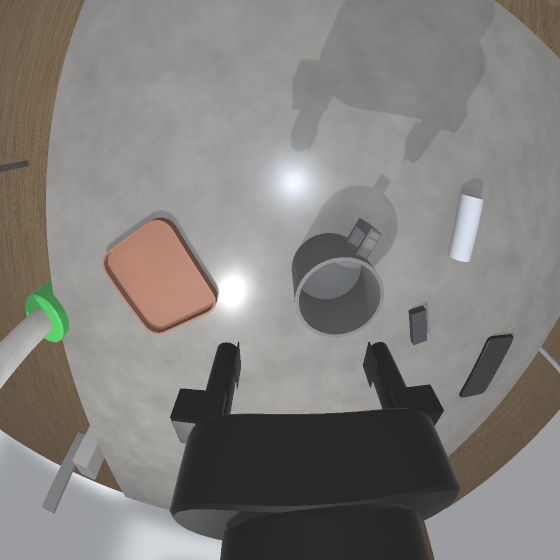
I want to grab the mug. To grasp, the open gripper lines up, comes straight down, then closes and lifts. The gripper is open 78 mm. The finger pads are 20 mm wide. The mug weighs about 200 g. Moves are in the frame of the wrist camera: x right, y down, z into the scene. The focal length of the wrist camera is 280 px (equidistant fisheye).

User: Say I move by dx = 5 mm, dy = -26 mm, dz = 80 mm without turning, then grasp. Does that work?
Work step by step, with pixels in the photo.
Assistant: Open fingertips: (257, 301) and (345, 302)
Their height above the table: 80 mm
Way in: clear.
Between the pads: nothing. They close 5 mm short of it.
Answer: No.

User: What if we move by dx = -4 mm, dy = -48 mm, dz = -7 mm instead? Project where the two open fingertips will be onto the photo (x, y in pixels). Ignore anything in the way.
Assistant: (230, 275) and (364, 277)

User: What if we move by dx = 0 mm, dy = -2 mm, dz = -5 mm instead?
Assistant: (238, 354) and (368, 353)

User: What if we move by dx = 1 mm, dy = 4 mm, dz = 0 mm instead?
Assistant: (241, 361) and (366, 360)

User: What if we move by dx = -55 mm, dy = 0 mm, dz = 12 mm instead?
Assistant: (165, 345) and (278, 351)
